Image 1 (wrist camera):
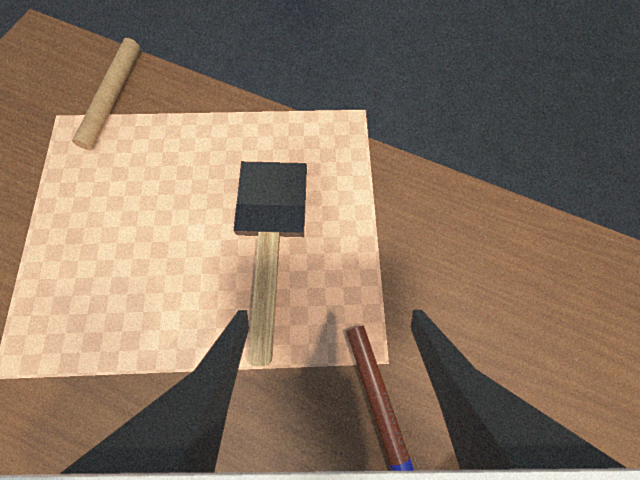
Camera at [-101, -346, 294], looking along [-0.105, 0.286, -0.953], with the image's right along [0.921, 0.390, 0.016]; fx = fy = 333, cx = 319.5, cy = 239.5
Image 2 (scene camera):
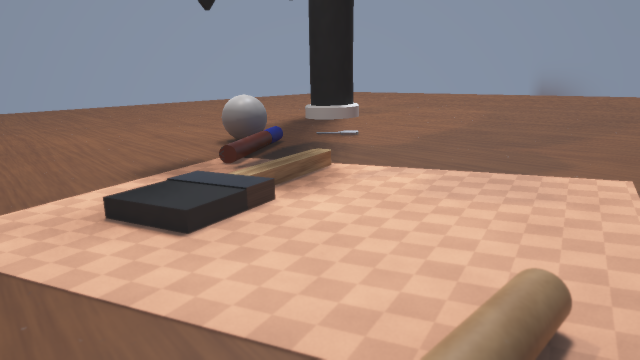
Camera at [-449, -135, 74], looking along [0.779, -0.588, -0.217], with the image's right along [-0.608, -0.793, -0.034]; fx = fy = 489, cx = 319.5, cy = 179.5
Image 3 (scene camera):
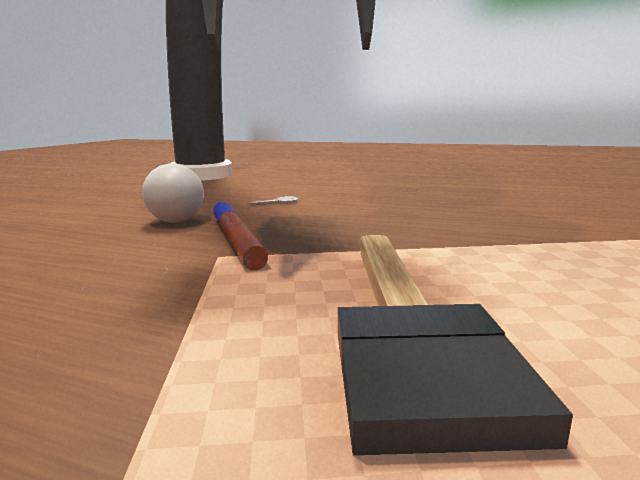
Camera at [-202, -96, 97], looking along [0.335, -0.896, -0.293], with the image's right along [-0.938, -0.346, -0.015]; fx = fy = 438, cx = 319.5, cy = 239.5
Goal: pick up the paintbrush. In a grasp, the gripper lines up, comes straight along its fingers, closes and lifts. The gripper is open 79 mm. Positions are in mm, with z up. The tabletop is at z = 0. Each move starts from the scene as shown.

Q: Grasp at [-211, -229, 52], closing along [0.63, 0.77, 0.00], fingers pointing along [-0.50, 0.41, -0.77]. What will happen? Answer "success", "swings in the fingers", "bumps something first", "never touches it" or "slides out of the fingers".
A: never touches it

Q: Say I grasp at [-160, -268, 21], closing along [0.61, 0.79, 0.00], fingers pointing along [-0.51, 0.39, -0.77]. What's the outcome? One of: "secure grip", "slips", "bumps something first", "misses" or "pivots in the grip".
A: misses

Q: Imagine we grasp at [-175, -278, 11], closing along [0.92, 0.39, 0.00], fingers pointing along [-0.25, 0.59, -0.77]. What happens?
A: It's held firmly, and lifts cleanly.
